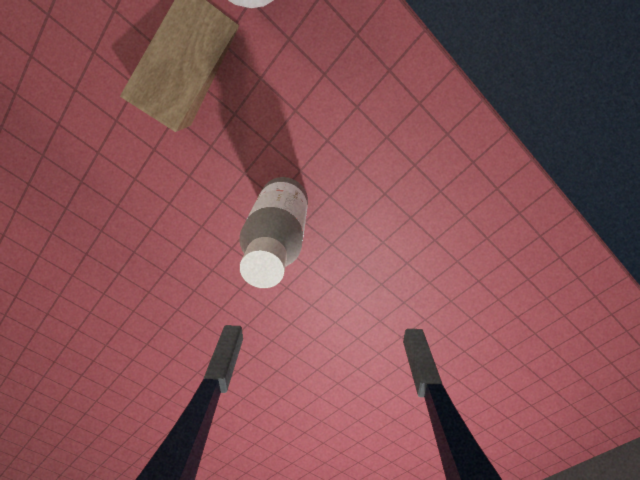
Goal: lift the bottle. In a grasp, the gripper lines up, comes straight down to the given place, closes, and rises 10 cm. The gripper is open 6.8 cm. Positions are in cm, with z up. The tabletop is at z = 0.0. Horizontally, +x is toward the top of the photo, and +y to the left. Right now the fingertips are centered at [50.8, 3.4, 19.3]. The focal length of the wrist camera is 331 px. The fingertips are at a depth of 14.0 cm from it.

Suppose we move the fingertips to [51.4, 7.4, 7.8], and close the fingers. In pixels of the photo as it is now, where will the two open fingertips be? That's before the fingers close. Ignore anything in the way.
[223, 213] and [316, 215]

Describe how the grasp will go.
A finger catches its edge, and pushes it aside.

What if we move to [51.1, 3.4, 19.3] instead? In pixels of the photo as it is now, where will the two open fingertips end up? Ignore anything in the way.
[241, 327] and [403, 330]

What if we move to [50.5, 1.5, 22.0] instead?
[280, 393] and [472, 397]

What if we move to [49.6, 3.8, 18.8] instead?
[239, 345] and [388, 348]

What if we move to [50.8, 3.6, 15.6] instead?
[254, 281] and [384, 283]

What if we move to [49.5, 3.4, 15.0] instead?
[263, 294] and [384, 296]

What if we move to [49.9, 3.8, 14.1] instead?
[257, 280] and [375, 282]

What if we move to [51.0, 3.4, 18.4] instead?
[247, 314] and [399, 316]
